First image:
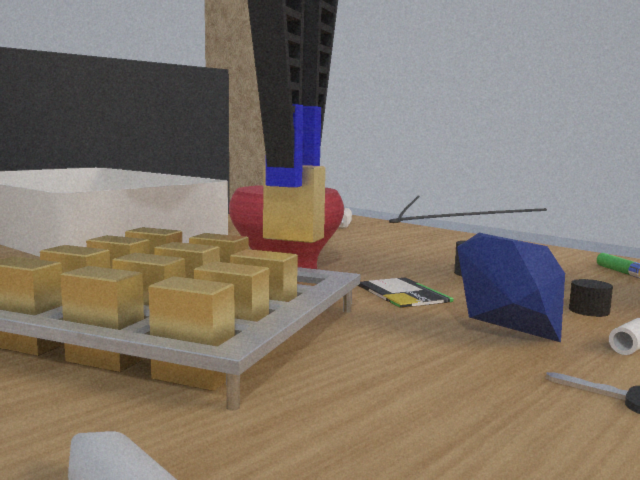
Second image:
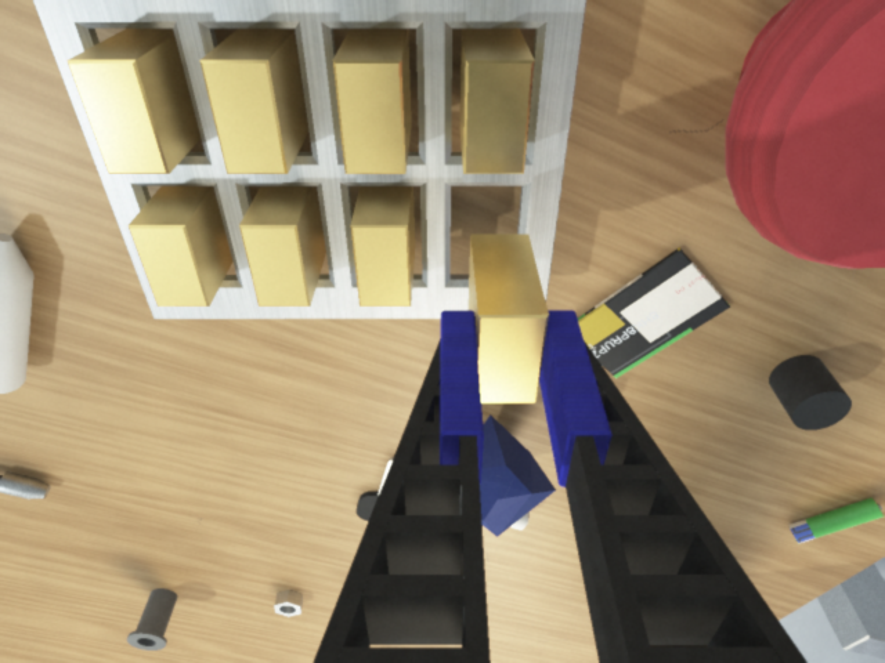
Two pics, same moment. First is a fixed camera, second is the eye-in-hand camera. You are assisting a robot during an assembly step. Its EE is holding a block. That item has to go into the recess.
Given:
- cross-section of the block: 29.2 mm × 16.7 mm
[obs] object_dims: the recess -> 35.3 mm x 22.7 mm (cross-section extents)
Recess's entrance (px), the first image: [290, 276]
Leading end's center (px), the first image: [293, 238]
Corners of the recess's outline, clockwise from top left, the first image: [252, 277], [270, 269], [327, 275], [311, 284]
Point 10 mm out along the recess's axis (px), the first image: [290, 258]
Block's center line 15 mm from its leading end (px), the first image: [294, 211]
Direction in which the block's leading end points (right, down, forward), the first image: [-0.02, 0.99, 0.17]
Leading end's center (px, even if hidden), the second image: [496, 275]
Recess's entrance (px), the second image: [484, 238]
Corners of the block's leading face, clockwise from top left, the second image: [472, 235], [526, 234], [518, 312], [469, 312]
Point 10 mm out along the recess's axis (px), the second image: [486, 254]
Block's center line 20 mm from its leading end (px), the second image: [502, 315]
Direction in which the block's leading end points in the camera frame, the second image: [-0.01, -0.62, 0.78]
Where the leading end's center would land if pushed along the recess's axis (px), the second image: [491, 240]
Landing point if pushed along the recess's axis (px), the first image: [293, 275]
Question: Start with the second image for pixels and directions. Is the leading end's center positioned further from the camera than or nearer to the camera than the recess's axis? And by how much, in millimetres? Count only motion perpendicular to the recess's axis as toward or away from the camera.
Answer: Further, 1.3 mm
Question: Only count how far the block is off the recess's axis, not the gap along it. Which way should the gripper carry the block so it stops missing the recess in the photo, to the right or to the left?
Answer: It should carry it to the left.
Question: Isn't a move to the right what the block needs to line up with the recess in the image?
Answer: No
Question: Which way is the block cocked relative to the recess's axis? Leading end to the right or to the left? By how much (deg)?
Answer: 0°
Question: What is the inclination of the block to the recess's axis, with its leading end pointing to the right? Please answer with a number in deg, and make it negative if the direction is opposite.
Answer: 0
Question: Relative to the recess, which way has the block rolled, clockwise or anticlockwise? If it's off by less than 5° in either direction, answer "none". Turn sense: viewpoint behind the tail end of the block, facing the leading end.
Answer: none
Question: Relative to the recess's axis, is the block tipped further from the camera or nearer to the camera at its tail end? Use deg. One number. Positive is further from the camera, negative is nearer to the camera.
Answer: 0
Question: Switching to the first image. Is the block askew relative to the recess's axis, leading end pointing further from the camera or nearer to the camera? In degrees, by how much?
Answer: 0°
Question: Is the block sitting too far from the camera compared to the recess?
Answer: Yes
